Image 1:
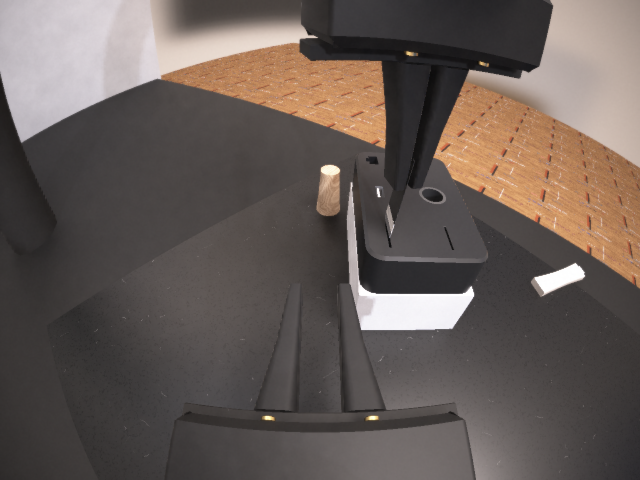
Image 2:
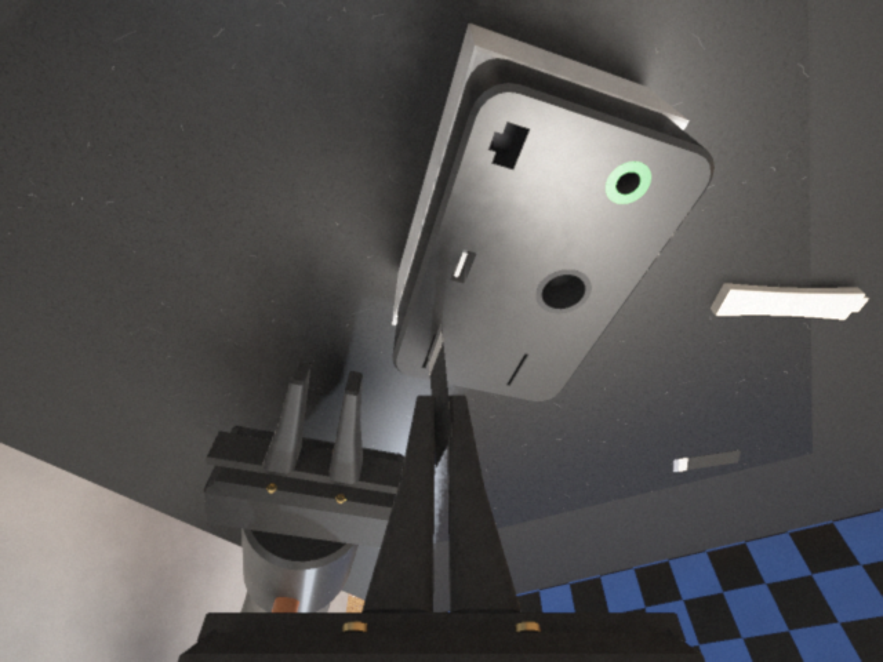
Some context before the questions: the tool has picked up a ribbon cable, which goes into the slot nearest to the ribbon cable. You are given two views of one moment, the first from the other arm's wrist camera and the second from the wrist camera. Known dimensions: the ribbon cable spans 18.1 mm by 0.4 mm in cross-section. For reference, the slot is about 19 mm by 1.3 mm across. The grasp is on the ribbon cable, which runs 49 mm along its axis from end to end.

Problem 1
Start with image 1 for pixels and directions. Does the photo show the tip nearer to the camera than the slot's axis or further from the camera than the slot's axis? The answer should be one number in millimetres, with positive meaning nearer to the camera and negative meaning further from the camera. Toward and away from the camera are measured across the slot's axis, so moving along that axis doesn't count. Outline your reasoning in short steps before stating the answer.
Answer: Image 1: tip at [387, 226], slot at [388, 235]
Image 2: tip at [434, 340], slot at [429, 351]
Let g be the gap along the axis, d the offset away from image 1's camera, and s the offset to the right in image 1
s ≈ -1.7 mm
In image 1 it looks 4.3 mm out along the axis: 0.74 g + 0.67 d = 4.3
In image 2 it looks -4.4 mm out along the axis: 0.7 g - 0.61 d + 0.37 s = -4.4
Solving: g = 0.1 mm, d = 6.3 mm
Answer: -6.3
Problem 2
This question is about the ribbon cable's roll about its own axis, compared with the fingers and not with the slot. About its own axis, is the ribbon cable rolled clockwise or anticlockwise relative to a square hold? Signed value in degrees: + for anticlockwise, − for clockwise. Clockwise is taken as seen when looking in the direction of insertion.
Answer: -16
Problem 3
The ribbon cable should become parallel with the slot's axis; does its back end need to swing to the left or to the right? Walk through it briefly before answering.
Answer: Tip at [387, 226]
20 mm back along its center line: [396, 199]
If it were straight, that would be at [393, 199]
The difference has a component of 2.5 px to the right
At about 1.88 px/mm, that's 2.5 / 1.88 = 1.3 mm
Its back end leans asin(1.3 / 20) = 4° that way, so its tip points to the left
Answer: Left
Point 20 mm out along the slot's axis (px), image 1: [395, 206]
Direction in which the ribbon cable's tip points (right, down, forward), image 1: [-0.10, 0.71, 0.70]
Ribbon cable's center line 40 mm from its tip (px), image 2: [442, 428]
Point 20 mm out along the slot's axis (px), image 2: [428, 391]
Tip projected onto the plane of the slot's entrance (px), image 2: [434, 340]
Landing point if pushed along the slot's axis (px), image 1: [387, 227]
